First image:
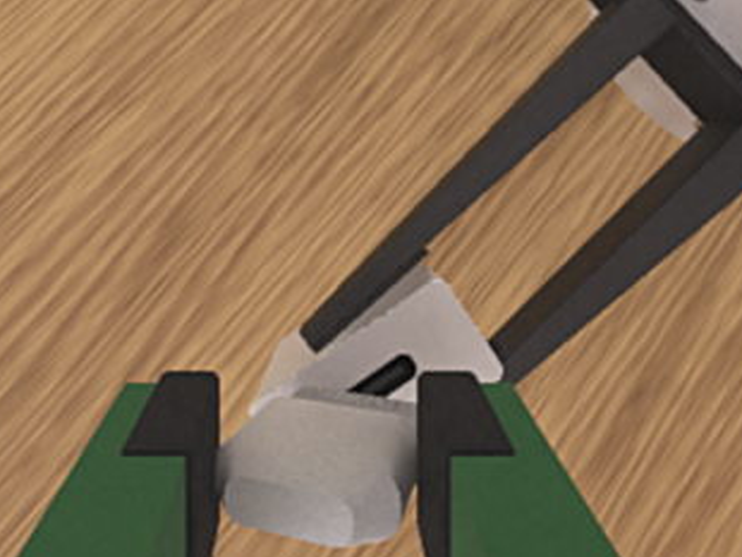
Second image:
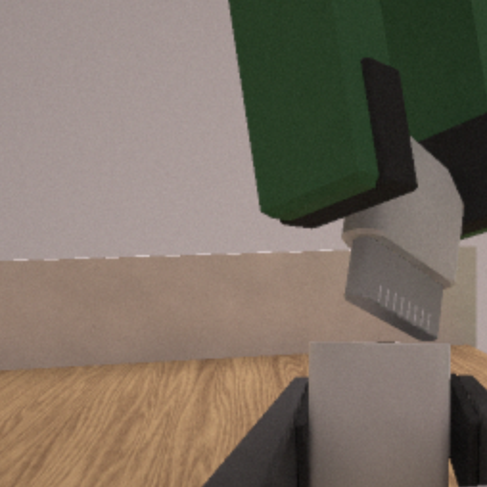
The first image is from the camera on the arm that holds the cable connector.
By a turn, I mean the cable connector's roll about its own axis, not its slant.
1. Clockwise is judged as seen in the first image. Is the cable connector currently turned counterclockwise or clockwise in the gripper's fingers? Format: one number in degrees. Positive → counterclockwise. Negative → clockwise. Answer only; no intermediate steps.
-0.1
